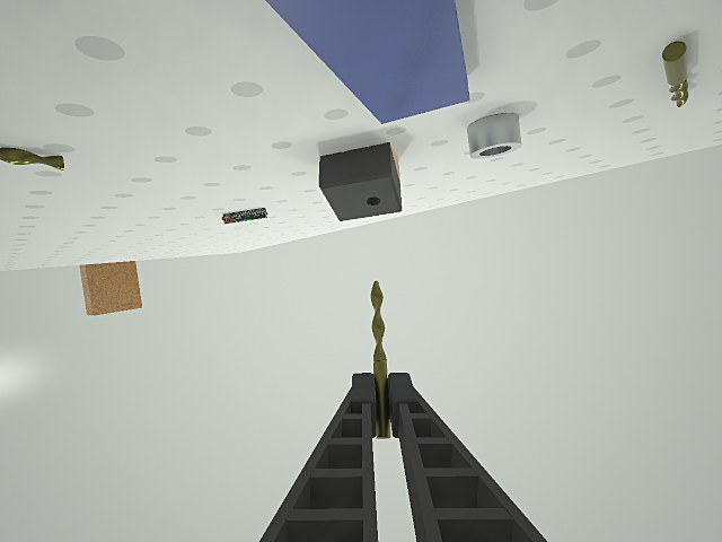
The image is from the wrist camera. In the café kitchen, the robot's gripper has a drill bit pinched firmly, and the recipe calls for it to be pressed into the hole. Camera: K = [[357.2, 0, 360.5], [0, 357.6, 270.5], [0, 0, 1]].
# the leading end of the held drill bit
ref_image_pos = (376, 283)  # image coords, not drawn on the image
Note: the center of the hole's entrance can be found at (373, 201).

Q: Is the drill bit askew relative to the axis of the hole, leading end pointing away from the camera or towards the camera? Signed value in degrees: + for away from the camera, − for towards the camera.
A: 2
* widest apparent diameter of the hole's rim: 14 px
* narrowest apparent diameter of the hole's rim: 8 px
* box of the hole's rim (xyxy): [366, 197, 380, 205]
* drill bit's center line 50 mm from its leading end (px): (382, 417)
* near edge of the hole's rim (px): (373, 197)
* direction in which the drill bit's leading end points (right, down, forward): [-0.02, -0.89, 0.45]
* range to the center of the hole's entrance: 16.2 cm
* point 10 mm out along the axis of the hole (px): (374, 220)
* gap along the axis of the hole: 39.0 mm
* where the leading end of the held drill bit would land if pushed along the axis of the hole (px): (373, 202)
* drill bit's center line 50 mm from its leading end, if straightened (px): (381, 418)
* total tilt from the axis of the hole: 2°
